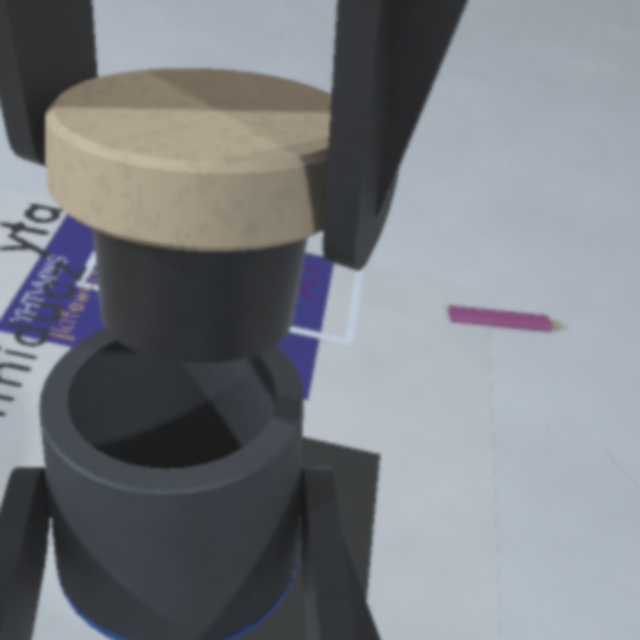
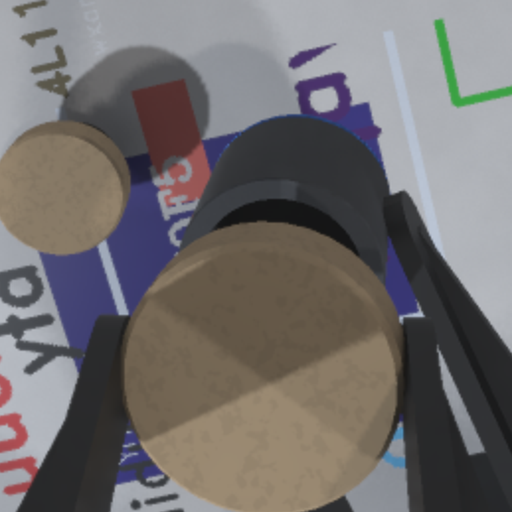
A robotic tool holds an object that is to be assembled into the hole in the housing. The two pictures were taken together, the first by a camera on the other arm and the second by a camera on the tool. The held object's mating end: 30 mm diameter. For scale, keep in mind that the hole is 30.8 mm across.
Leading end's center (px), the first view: (197, 312)
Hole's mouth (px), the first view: (172, 391)
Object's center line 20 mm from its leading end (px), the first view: (202, 182)
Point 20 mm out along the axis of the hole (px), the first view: (168, 280)
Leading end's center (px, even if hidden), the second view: (287, 302)
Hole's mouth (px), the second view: (280, 274)
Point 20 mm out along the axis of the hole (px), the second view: (265, 334)
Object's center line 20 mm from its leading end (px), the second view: (269, 352)
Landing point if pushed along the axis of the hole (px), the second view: (297, 263)
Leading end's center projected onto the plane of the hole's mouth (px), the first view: (198, 387)

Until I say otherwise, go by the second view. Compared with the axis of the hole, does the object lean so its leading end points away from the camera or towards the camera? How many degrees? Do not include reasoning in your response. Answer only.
9° away

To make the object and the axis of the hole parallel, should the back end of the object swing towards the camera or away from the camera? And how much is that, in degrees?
9° away

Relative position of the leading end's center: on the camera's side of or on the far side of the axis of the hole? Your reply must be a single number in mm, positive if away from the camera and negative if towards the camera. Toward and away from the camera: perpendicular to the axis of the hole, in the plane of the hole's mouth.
-3.0

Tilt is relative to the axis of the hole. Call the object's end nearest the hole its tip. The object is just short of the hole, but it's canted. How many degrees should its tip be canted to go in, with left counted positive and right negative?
+3°

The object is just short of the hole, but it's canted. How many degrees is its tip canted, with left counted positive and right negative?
-3°

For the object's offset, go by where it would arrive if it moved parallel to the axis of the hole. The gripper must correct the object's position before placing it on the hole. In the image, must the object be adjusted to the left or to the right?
To the left

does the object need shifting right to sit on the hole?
no
